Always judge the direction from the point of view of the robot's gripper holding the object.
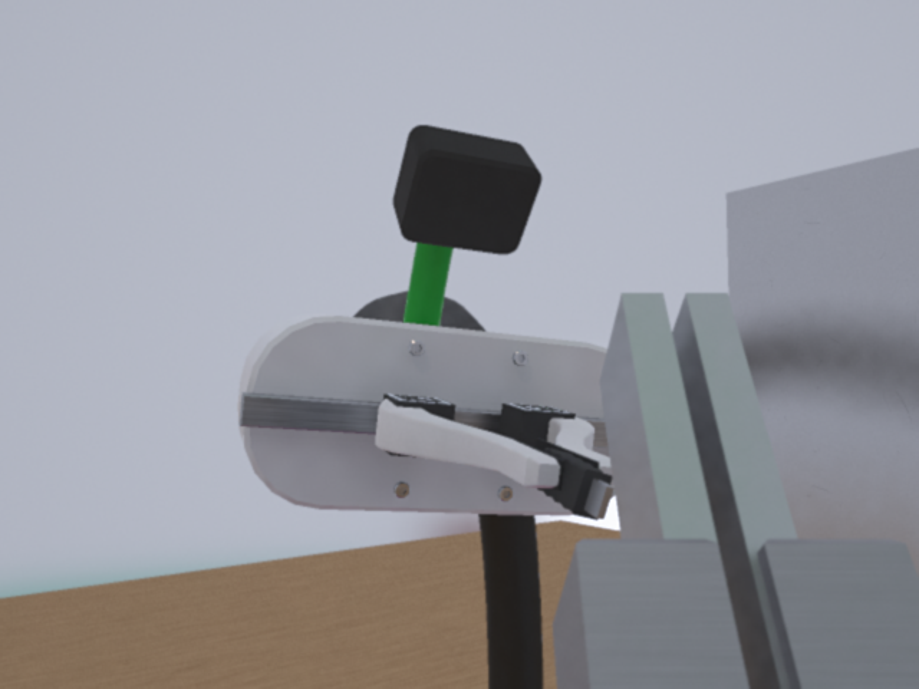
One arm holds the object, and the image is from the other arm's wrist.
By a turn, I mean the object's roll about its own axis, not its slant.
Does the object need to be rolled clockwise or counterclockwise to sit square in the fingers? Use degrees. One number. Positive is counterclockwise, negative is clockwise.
-10
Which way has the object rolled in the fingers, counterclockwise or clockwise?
Counterclockwise
